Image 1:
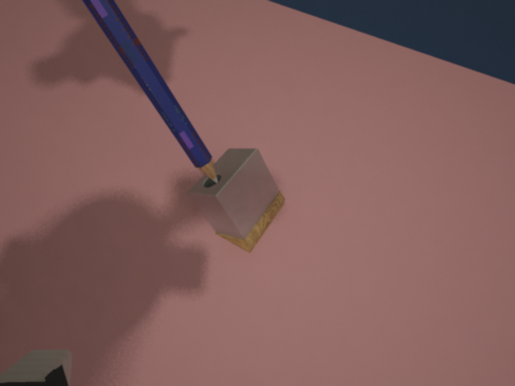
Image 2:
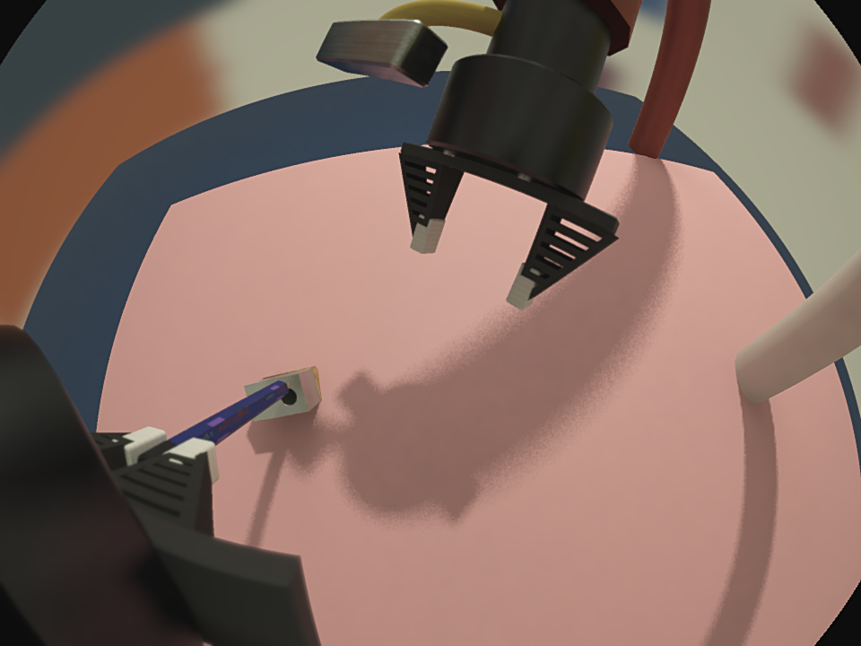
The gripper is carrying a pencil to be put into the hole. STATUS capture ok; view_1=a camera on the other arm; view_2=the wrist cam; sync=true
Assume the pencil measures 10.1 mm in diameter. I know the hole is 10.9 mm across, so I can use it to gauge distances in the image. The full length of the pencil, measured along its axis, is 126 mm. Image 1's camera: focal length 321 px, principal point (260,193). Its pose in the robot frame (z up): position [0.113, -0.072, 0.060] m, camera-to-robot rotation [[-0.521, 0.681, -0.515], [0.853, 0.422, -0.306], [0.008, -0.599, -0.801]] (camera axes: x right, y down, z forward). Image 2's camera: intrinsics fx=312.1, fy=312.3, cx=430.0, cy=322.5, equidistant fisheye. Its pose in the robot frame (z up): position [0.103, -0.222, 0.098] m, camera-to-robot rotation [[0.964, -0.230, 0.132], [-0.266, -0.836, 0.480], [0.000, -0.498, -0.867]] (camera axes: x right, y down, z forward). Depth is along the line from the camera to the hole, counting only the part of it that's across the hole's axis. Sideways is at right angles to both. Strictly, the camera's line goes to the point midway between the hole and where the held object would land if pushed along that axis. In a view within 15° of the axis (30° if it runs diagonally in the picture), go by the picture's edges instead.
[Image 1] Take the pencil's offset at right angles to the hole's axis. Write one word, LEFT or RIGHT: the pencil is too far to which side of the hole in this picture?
RIGHT
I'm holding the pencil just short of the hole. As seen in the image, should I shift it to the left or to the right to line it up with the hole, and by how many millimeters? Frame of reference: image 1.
To the left, 2 mm
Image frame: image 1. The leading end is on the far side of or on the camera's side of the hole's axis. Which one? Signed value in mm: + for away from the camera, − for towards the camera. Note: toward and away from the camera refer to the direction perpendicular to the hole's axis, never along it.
-8
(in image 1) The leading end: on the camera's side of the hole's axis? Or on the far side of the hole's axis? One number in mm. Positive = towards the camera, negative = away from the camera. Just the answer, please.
8
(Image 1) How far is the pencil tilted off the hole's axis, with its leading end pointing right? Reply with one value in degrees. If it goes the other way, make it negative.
0
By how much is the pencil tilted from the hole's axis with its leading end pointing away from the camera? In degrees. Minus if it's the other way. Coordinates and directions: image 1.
-2
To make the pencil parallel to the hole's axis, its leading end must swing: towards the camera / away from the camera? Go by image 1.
Away
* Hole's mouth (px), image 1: (212,180)
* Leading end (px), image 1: (217,182)
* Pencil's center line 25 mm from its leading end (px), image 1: (191,143)
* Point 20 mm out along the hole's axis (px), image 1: (193,151)
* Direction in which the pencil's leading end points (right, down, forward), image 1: [0.42, 0.74, 0.52]
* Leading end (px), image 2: (288,384)
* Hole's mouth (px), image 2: (288,396)
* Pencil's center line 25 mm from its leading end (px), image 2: (273,392)
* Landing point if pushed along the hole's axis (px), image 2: (289,383)
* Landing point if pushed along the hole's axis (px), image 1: (218,184)
